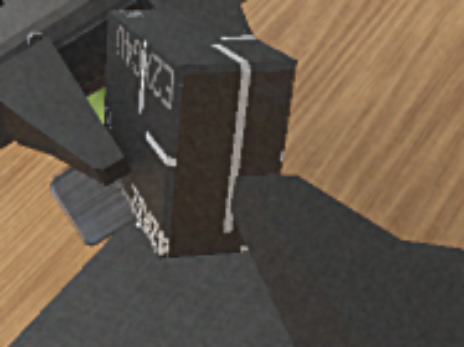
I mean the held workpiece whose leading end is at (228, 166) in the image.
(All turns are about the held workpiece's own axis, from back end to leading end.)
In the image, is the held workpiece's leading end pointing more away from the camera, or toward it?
Toward
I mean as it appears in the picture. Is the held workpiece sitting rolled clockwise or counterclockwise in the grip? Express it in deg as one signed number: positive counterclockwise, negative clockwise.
-31
